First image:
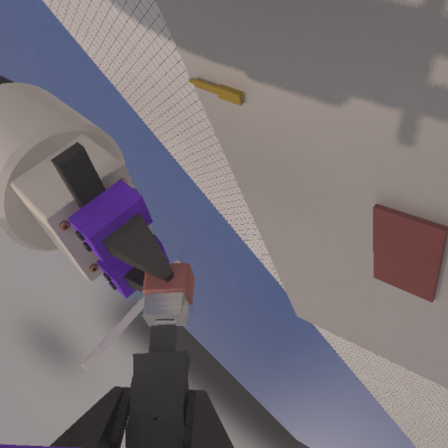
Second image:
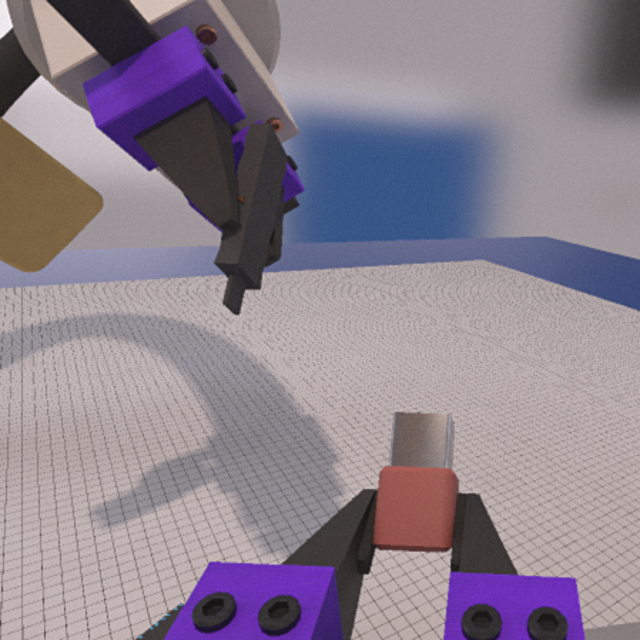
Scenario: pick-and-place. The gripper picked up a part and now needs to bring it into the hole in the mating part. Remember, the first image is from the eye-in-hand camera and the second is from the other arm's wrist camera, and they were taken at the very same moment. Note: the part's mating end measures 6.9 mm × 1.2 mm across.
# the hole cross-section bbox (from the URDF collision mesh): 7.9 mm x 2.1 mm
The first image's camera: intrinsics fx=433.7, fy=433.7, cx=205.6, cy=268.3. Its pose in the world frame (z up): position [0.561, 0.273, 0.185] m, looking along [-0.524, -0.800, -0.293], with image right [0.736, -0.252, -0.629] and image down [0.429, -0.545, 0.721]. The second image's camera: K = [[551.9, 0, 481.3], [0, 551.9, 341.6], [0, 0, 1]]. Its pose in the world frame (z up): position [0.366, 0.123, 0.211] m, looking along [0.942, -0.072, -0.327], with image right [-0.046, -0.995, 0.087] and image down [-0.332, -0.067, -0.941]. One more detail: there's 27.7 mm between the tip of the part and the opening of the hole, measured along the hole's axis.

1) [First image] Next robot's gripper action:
Tilt the part's tail end 3.3° left, pivoting on its tip. Shift the part 53.4 mm away from the camera. Then push it straight in.

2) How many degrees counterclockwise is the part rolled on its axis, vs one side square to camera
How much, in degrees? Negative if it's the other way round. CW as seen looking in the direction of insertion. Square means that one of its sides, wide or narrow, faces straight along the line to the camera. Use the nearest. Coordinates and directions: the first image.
13.9

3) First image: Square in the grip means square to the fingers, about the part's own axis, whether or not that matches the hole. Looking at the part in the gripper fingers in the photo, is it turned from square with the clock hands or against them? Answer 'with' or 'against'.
against

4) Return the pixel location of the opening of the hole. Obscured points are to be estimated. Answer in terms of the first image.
[165, 320]

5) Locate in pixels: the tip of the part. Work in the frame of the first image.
[163, 325]

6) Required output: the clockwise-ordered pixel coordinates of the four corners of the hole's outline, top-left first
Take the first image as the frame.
[155, 319], [173, 319], [175, 321], [156, 321]

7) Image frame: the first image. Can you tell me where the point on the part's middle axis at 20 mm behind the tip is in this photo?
[159, 399]

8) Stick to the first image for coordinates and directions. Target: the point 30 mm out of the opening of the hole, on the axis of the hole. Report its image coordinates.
[156, 393]

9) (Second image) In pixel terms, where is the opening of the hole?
[426, 420]

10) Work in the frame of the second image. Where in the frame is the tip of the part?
[230, 309]

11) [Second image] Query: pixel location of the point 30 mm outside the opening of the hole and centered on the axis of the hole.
[436, 282]

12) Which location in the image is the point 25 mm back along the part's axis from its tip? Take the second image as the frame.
[251, 222]

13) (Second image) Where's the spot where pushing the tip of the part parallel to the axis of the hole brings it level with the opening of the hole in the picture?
[208, 423]

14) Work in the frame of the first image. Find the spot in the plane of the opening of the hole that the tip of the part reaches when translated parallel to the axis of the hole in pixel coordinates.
[173, 243]

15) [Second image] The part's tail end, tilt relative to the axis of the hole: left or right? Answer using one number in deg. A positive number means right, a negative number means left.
1.1

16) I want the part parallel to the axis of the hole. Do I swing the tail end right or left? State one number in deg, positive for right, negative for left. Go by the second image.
-1.1
